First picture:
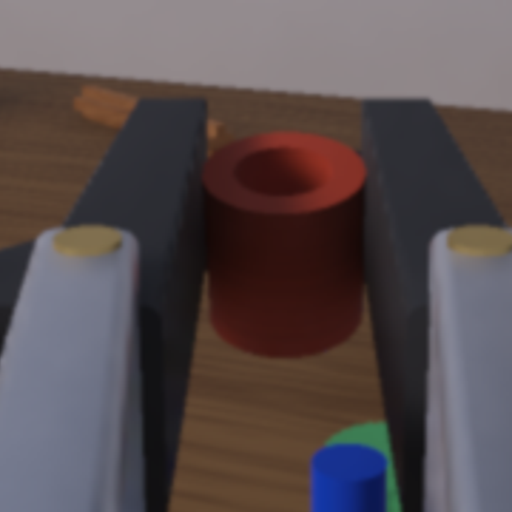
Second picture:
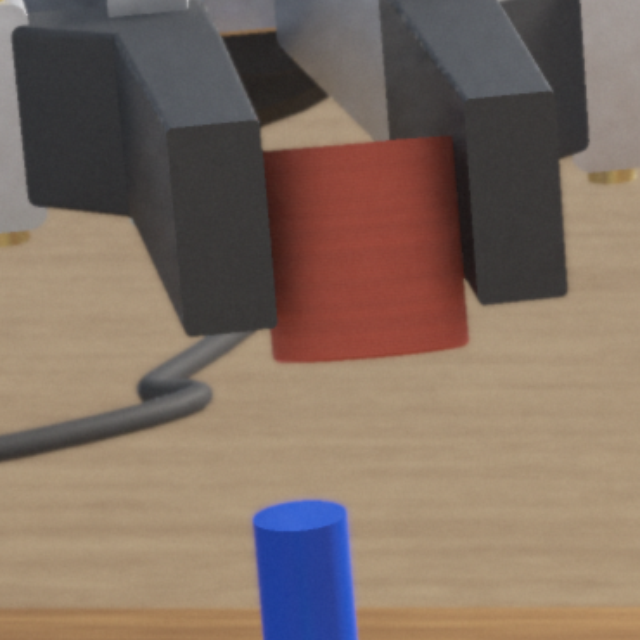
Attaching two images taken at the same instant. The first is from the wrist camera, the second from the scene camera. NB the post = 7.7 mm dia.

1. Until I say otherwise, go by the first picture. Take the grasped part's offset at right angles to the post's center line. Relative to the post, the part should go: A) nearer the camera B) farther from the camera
A

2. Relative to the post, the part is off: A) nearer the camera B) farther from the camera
B

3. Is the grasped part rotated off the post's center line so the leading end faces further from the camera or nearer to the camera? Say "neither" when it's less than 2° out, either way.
further

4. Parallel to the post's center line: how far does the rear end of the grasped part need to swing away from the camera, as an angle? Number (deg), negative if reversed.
+13

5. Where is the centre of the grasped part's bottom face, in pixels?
(286, 313)

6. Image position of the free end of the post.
(349, 461)

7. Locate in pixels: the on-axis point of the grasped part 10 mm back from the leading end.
(284, 230)

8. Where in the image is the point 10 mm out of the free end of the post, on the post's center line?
(351, 371)

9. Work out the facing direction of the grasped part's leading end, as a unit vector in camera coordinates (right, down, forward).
[0.02, 0.87, 0.50]

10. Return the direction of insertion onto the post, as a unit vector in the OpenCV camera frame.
[0.00, 0.96, 0.29]

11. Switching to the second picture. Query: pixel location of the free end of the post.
(299, 515)

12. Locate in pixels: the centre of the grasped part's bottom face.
(371, 353)

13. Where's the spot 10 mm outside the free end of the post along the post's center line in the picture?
(289, 397)

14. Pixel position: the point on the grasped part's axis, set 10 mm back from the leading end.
(360, 227)

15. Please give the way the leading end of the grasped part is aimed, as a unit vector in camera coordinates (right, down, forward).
[0.08, 1.00, 0.02]

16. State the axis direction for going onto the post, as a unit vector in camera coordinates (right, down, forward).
[0.06, 0.97, 0.25]

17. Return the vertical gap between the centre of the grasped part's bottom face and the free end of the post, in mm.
14

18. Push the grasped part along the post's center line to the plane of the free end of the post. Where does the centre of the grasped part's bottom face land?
(385, 523)

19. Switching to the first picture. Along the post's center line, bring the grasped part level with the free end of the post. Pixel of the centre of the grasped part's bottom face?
(286, 439)

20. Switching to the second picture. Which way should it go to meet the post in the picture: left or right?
Left

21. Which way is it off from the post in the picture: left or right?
Right
